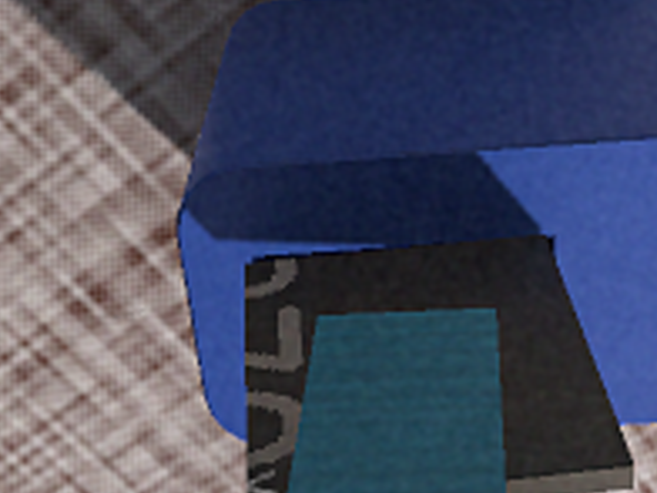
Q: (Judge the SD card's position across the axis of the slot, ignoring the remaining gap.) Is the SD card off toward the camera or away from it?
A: toward
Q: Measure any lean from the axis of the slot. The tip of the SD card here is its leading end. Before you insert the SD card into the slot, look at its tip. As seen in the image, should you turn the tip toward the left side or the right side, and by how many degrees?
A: The right side, 5 degrees
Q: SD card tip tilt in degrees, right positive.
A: -5
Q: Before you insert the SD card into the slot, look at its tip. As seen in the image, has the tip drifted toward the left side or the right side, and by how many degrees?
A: The left side, 5 degrees
